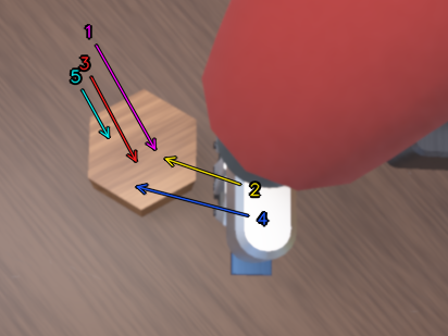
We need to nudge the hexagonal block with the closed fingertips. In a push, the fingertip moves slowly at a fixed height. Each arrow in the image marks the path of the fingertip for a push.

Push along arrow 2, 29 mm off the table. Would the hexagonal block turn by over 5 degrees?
No.
